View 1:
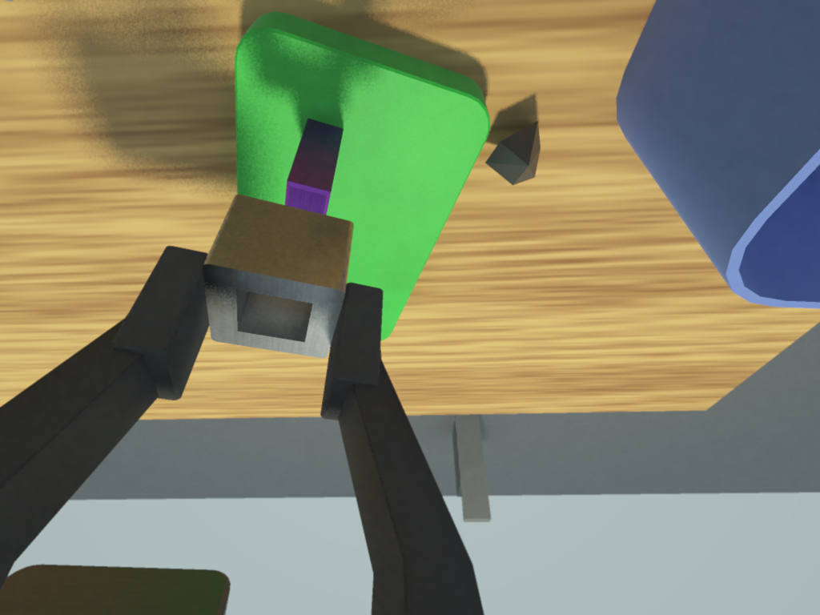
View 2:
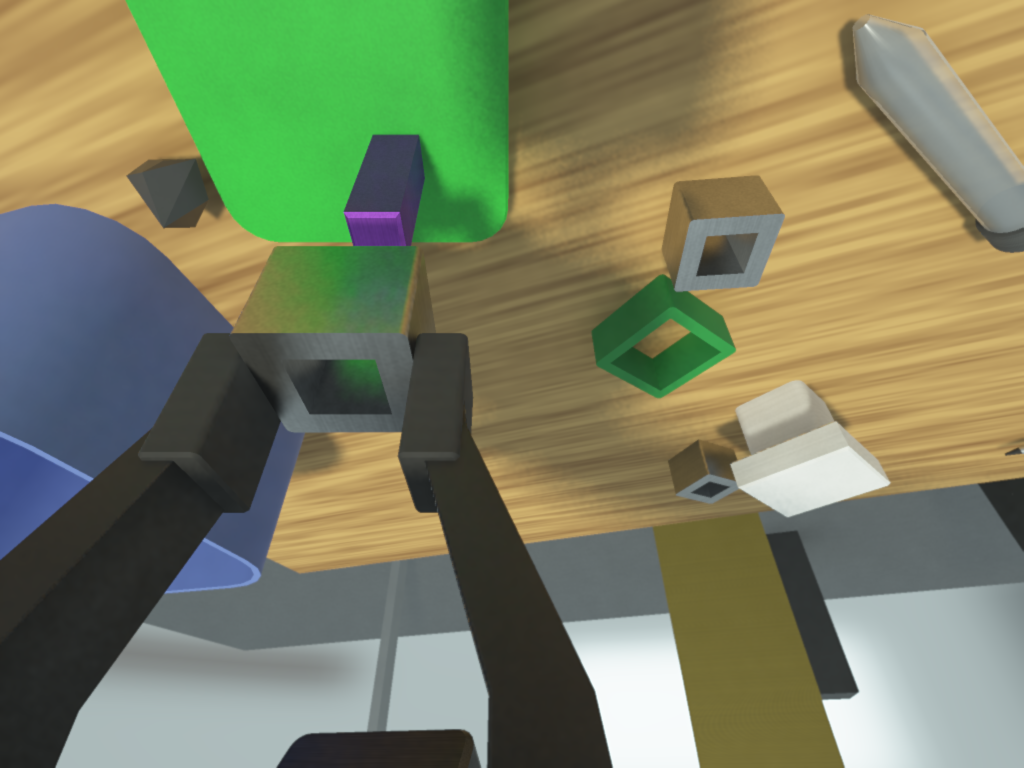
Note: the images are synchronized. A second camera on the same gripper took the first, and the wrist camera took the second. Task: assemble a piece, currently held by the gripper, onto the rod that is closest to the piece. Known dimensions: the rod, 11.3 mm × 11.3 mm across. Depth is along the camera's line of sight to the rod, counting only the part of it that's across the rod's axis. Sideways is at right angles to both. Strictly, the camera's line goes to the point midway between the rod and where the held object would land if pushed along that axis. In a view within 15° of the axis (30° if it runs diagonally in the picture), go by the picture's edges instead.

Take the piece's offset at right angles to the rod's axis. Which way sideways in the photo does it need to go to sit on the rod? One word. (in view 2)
left
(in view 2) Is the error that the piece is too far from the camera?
Yes
